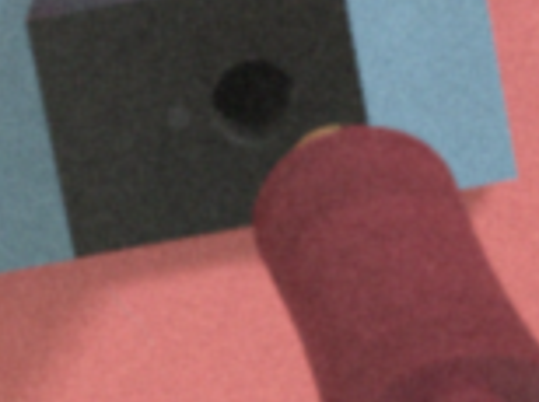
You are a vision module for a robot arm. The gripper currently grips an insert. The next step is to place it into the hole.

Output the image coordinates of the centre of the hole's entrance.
(254, 101)
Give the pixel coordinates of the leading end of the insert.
(334, 168)
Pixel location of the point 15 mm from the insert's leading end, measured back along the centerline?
(382, 276)
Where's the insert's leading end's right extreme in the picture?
(383, 166)
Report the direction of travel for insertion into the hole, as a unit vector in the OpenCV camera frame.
[0.06, -0.13, 0.99]
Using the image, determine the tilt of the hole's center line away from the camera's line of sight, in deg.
12.6
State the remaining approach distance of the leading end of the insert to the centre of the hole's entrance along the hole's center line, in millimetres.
Can't tell exactly when looking along the axis: roughly 11 to 28 mm. A look from the side would help.
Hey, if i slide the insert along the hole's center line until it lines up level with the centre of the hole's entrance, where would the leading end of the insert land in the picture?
(300, 99)
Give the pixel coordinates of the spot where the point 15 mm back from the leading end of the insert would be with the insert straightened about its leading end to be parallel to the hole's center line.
(361, 223)
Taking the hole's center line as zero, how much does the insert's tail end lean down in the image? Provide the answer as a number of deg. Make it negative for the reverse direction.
14.8
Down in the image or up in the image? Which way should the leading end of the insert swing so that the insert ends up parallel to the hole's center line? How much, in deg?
14.8° down
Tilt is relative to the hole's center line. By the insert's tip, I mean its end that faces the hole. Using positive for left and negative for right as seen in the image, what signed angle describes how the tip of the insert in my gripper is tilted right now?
6.1°
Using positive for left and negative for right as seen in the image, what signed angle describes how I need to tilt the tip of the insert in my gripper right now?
-6.1°
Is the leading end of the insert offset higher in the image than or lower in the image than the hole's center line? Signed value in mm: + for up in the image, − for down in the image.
0.2
